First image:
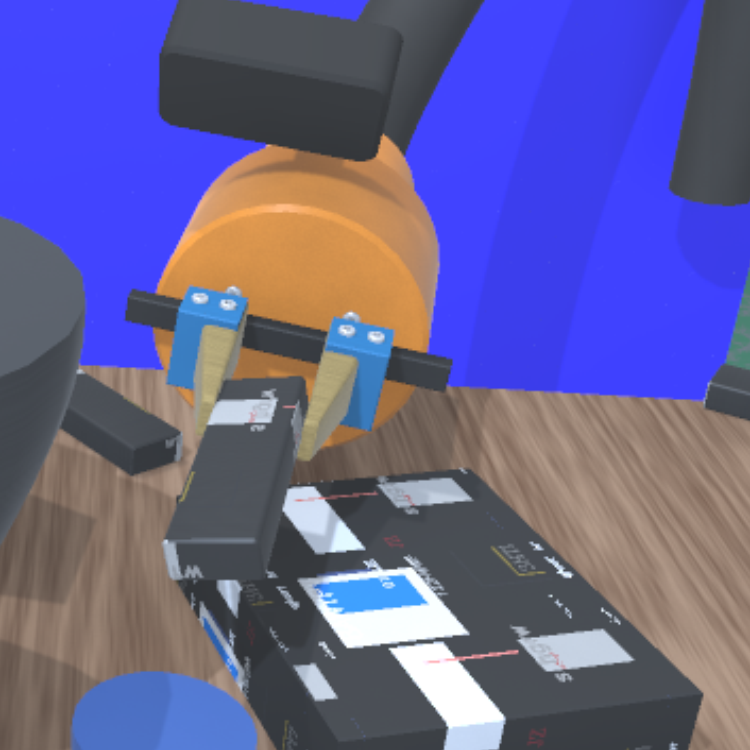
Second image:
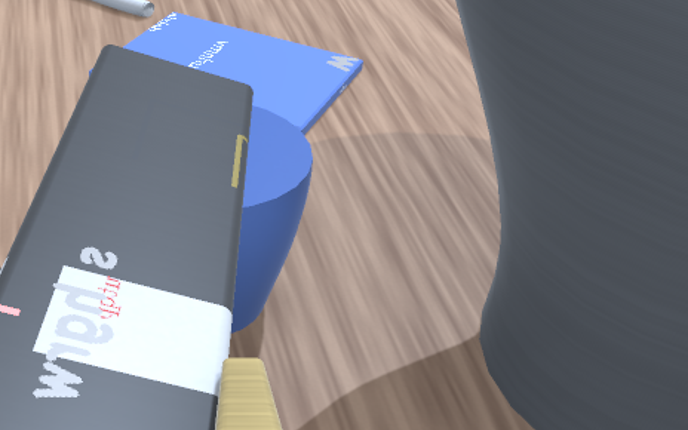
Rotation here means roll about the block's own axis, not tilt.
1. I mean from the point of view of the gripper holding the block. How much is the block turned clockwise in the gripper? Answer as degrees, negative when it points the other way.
18

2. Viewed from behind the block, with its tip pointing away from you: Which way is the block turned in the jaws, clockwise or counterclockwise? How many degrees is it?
18° clockwise

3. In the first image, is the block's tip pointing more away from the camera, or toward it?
toward
